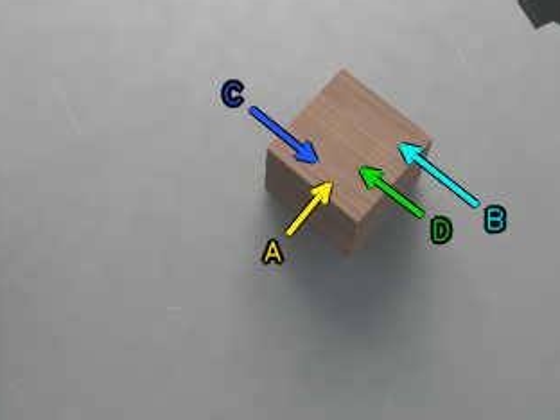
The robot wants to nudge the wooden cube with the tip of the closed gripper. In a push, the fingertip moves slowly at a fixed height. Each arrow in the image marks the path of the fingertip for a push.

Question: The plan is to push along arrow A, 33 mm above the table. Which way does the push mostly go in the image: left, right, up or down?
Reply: up

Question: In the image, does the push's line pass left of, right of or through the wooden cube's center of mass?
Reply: Through it

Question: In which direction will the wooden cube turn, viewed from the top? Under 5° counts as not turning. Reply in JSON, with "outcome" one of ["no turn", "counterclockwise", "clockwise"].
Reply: {"outcome": "no turn"}
